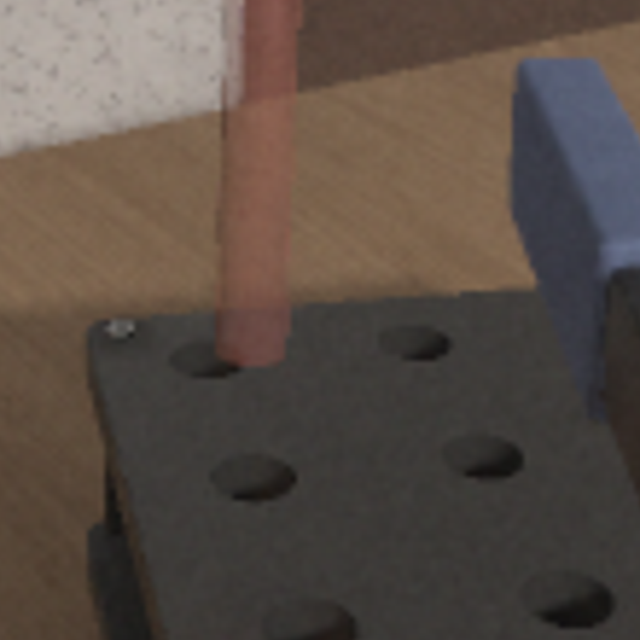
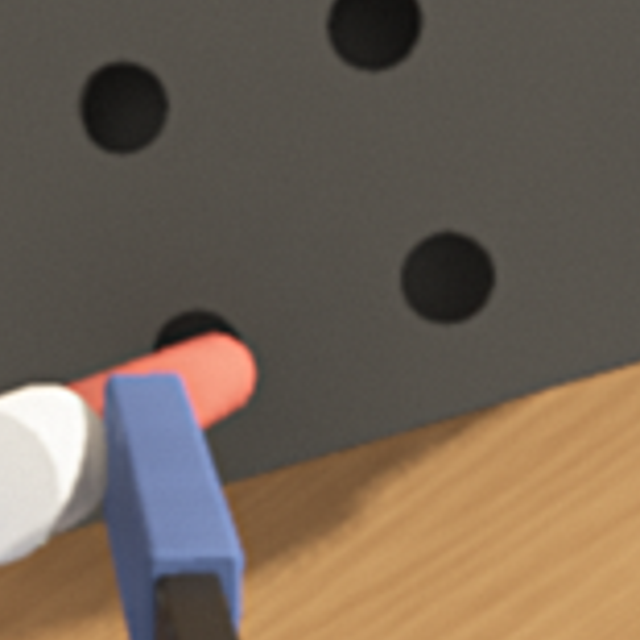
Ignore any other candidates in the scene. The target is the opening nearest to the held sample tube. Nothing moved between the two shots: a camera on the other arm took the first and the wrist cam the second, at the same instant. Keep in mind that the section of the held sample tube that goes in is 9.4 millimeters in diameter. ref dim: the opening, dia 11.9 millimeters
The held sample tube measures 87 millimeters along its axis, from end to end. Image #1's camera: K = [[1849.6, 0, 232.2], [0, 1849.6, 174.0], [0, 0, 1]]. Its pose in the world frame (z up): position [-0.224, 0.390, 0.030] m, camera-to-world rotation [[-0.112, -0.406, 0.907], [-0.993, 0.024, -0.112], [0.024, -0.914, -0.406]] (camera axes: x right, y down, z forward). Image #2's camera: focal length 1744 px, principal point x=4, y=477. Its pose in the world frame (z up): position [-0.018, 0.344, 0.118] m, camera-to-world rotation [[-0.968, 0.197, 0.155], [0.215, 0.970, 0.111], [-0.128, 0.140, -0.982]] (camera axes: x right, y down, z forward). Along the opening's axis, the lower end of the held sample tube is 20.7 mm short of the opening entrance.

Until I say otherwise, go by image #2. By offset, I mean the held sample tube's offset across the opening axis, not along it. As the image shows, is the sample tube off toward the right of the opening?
Yes
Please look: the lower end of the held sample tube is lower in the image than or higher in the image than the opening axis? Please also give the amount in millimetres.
1 mm lower
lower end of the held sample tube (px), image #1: x=250, y=355
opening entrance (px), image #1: x=252, y=477
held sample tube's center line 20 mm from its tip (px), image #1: x=255, y=209
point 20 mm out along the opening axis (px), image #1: x=257, y=351
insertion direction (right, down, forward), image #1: [-0.02, 0.91, 0.41]
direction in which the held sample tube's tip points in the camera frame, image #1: [-0.03, 0.97, 0.23]
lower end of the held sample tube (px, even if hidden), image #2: x=215, y=374
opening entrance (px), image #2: x=197, y=355
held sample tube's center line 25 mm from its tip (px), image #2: x=170, y=396
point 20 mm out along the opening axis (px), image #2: x=193, y=367
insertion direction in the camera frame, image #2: [0.13, -0.14, 0.98]
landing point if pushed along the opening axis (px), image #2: x=217, y=361
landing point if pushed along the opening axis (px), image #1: x=246, y=487
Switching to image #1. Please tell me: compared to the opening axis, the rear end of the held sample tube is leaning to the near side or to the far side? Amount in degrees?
10.4° to the far side
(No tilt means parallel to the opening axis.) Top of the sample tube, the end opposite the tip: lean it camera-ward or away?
Camera-ward
